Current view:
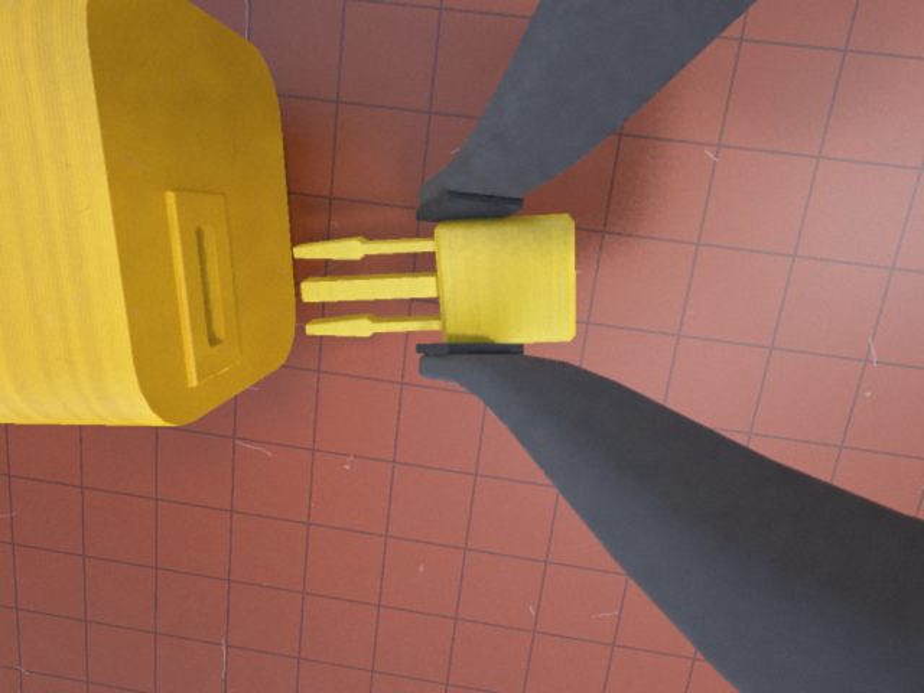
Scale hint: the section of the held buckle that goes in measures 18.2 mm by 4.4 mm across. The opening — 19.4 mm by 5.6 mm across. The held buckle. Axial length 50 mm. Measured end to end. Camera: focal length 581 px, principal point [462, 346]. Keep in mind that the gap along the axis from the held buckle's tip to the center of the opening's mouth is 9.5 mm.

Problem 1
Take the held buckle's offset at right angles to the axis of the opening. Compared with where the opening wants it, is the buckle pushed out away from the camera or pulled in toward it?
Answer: Pushed out
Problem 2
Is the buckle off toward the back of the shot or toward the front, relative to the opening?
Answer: Toward the back
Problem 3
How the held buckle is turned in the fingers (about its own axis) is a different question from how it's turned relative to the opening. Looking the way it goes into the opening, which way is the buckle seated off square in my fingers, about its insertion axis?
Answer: Counterclockwise
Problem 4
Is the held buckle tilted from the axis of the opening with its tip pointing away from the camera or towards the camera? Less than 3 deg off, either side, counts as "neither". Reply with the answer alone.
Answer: neither
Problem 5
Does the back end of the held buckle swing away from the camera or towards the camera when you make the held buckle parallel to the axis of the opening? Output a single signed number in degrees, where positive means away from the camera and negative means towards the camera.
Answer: 1
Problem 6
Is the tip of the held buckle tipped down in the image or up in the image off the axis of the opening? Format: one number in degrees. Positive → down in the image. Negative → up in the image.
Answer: 2
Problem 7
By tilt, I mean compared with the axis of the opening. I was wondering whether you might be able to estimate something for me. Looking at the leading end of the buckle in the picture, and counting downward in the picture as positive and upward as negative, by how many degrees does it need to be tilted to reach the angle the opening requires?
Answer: -2°
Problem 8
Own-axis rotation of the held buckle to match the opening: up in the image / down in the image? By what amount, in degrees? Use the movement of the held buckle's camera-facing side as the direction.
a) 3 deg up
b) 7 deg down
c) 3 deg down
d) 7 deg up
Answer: d
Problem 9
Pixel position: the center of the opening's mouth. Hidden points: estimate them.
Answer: [211, 286]
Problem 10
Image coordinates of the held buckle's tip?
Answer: [304, 289]
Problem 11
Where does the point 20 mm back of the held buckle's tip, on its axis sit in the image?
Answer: [409, 285]
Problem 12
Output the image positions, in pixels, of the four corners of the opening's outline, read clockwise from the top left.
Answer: [195, 225], [213, 225], [225, 341], [208, 348]
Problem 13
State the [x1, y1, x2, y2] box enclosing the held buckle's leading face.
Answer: [293, 244, 314, 334]
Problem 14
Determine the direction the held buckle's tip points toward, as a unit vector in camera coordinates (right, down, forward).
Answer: [-0.99, 0.03, 0.12]
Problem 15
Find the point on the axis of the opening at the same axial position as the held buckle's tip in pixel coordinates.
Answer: [267, 286]
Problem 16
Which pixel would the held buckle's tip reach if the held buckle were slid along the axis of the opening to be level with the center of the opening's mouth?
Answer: [255, 290]
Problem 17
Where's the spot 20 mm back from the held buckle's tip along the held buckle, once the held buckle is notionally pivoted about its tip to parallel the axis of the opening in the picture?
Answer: [409, 289]
